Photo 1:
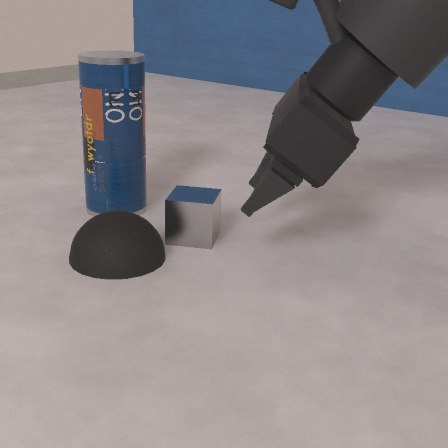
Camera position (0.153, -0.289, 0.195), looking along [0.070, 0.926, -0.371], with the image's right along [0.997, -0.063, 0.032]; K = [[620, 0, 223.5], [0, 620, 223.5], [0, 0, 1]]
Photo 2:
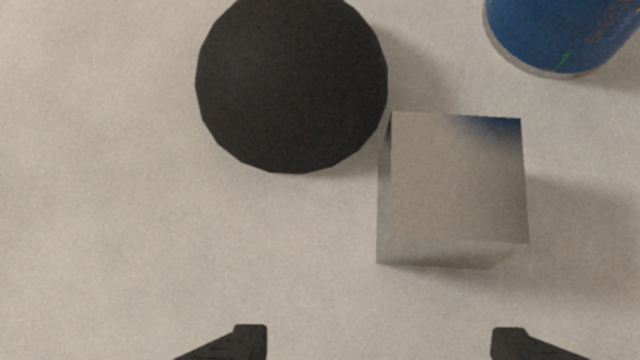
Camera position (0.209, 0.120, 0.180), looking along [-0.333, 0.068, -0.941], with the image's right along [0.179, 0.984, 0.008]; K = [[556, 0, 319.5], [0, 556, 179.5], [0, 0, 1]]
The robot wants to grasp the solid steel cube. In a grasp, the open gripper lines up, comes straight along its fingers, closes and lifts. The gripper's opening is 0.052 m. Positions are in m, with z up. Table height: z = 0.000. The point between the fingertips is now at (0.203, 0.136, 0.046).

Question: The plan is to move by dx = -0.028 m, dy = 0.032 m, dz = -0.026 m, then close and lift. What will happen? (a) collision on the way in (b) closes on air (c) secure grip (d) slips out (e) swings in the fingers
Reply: c

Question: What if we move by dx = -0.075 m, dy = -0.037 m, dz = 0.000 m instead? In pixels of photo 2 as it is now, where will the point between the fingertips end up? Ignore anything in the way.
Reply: (189, 85)
